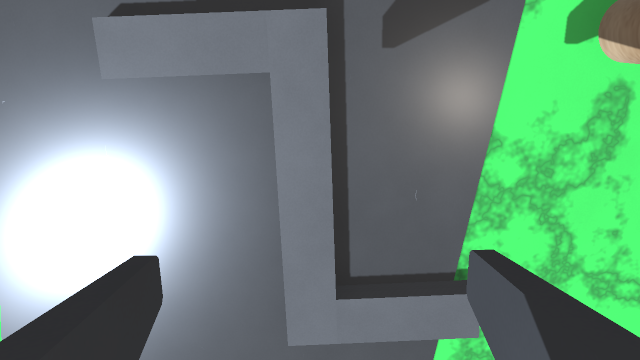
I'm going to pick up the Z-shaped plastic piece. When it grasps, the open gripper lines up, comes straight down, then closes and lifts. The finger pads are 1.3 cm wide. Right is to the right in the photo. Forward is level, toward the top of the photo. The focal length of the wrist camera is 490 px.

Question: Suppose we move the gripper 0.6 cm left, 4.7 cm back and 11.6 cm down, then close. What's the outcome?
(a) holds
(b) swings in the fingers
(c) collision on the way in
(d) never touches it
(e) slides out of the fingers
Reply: a

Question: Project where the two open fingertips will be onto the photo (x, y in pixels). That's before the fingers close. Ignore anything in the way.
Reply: (227, 251) and (374, 249)
